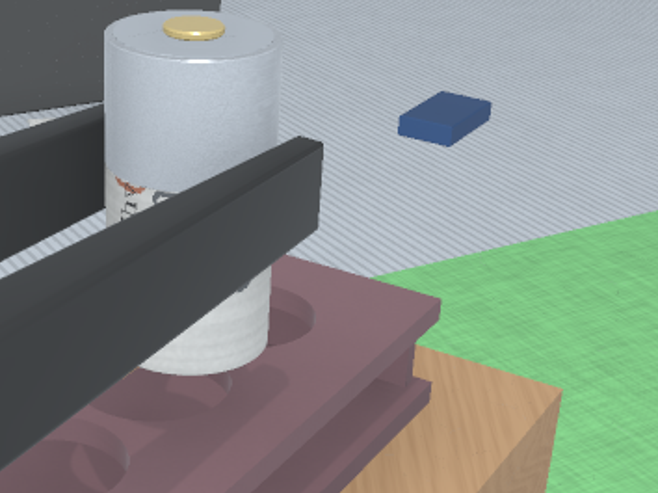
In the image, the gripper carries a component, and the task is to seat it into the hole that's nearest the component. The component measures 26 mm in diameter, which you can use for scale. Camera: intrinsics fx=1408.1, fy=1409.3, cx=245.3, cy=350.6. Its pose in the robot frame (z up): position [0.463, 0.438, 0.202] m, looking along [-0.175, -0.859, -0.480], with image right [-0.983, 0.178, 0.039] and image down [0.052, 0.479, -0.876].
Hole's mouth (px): (153, 380)
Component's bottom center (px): (187, 337)
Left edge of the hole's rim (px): (74, 379)
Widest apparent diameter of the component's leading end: 160 px
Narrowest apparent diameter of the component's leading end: 76 px
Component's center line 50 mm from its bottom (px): (193, 32)
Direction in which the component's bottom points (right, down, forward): [-0.04, 0.88, 0.48]
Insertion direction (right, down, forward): [-0.04, 0.88, 0.48]
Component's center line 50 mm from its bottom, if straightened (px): (193, 32)
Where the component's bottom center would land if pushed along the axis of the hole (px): (186, 398)
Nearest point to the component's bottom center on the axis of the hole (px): (153, 320)
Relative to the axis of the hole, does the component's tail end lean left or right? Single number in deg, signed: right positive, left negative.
0.0
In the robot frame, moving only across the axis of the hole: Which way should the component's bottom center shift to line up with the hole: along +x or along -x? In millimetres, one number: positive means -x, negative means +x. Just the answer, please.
-4.7
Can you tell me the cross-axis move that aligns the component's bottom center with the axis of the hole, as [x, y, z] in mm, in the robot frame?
[4.7, -6.5, 0.0]
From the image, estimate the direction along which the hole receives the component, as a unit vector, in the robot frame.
[0.00, 0.00, -1.00]
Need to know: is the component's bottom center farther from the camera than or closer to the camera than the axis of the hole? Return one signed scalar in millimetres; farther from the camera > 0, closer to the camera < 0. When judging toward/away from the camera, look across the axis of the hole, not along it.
-5.8
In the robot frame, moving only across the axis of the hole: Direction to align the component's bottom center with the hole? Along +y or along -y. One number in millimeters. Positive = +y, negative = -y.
-6.5
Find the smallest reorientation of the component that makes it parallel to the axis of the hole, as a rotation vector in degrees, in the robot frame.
[0, 0, 0]
